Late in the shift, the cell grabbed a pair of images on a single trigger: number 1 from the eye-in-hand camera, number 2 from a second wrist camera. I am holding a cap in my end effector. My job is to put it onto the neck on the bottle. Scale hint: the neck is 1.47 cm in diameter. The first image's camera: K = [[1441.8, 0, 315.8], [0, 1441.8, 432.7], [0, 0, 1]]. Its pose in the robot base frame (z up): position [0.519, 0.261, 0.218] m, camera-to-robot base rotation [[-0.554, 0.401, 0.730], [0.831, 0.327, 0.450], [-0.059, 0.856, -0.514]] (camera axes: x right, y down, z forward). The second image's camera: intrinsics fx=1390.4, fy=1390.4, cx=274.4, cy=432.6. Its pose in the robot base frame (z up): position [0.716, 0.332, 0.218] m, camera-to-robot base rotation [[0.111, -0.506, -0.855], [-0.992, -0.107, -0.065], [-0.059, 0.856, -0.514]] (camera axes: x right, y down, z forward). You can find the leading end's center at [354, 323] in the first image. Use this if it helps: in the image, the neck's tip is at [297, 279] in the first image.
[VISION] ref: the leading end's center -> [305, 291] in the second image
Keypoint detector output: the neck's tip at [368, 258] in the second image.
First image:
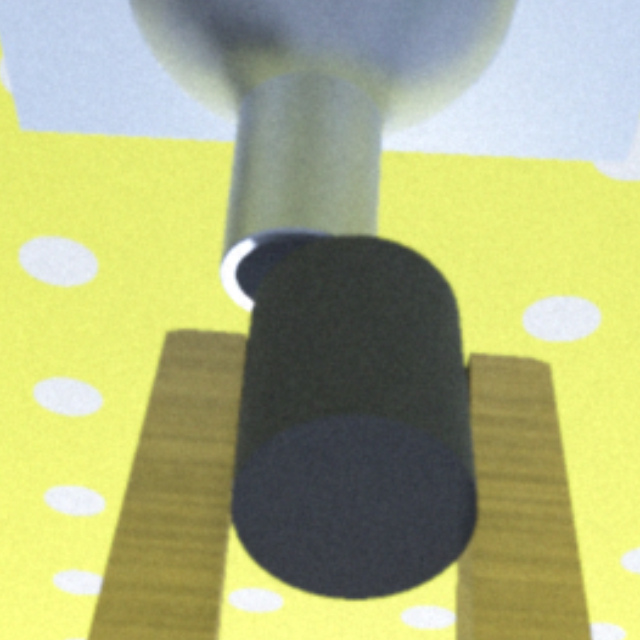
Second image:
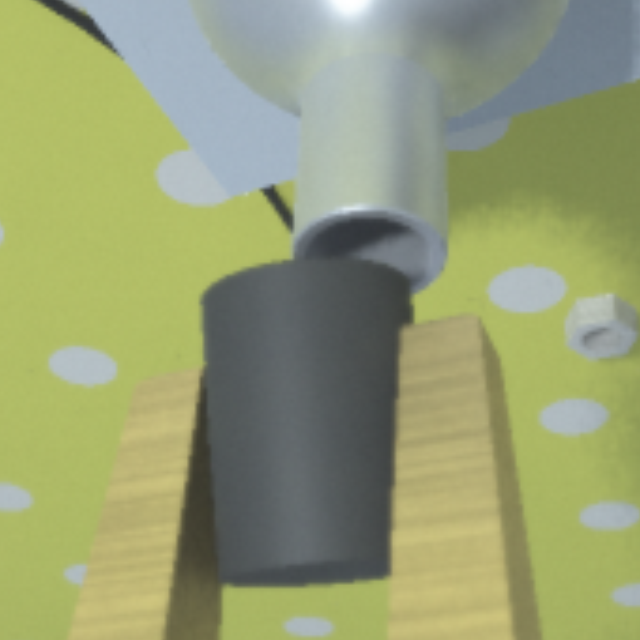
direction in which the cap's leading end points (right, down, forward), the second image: [-0.08, -0.98, 0.21]
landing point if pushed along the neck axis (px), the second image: [307, 262]
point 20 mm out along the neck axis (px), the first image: [282, 464]

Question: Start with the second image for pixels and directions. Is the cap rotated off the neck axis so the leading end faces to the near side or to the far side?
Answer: near side

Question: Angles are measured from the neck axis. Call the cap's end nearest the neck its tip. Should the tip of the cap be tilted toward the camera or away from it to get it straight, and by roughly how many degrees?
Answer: Away from the camera, 19°
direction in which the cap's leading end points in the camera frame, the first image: [0.02, -0.62, 0.78]
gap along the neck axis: 3.5 mm
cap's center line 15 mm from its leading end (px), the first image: [354, 423]
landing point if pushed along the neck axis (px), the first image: [356, 293]
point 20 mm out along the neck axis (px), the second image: [363, 441]

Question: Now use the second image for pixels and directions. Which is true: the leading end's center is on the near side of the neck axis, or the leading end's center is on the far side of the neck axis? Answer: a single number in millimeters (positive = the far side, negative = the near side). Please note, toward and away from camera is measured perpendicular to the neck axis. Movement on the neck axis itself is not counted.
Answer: 0.9

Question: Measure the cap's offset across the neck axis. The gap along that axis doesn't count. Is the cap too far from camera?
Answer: Yes
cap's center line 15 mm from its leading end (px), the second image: [318, 448]

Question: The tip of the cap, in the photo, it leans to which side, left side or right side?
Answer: left
